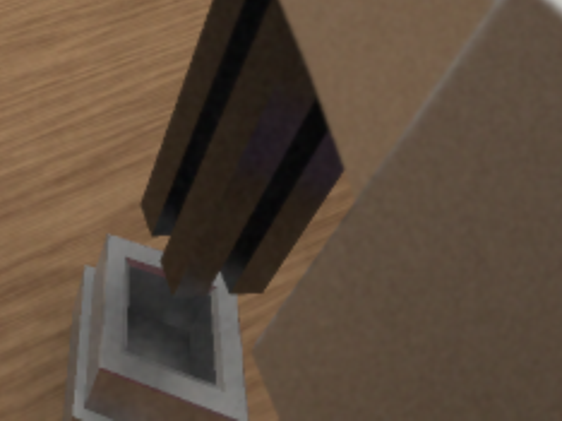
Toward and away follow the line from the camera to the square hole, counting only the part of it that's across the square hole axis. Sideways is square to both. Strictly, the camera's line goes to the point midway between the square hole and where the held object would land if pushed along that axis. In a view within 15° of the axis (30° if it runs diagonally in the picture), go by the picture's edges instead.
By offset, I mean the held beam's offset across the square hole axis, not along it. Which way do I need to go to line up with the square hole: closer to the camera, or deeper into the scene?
Closer to the camera.

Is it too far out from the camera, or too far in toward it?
Too far out from the camera, 3.0 mm.

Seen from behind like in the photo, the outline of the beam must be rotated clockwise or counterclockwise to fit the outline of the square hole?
clockwise
